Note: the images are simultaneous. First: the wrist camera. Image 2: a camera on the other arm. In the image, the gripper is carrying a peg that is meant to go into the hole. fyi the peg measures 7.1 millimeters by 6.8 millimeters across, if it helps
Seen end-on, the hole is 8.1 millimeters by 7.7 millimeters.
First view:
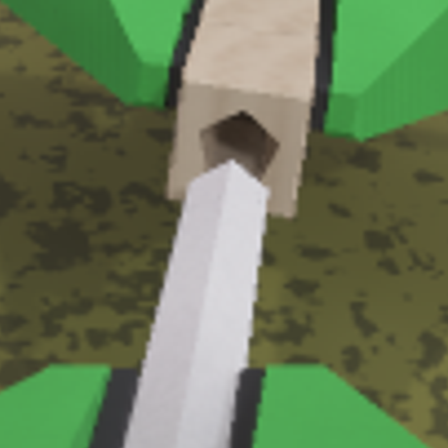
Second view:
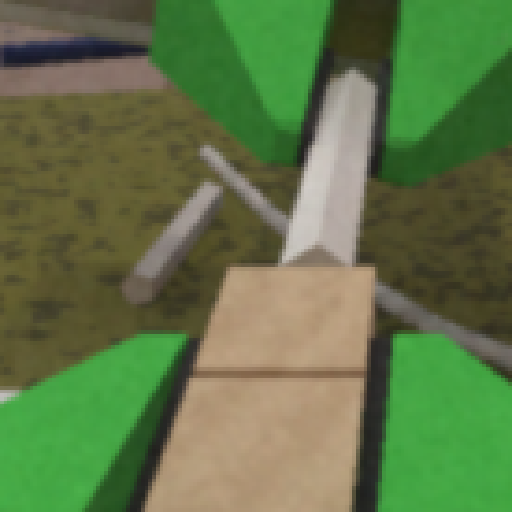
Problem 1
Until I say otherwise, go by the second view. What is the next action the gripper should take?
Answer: Turn the peg 3° clockwise, as seen from its back end. Then slide it straight in.
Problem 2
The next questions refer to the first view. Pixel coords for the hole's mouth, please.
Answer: (238, 149)
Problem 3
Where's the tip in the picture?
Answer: (228, 197)
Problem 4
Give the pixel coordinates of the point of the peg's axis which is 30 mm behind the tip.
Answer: (191, 393)
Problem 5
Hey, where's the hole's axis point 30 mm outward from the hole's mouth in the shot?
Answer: (207, 313)
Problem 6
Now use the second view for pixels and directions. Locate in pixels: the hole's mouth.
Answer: (303, 333)
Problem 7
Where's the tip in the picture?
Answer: (316, 278)
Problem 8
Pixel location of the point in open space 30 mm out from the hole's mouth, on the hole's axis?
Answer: (332, 192)
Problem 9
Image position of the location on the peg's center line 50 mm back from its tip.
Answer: (350, 101)
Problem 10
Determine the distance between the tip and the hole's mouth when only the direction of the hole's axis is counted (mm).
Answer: 10.2 mm
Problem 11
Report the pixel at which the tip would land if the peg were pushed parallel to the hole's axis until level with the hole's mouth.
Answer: (304, 334)
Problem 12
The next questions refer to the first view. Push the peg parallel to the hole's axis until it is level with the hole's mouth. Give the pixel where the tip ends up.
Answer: (237, 150)
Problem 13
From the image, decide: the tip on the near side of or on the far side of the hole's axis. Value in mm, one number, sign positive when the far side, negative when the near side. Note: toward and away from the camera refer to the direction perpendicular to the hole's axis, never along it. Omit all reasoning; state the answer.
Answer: 0.1
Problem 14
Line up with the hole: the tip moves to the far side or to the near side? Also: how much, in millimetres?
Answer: near side, 0.1 mm
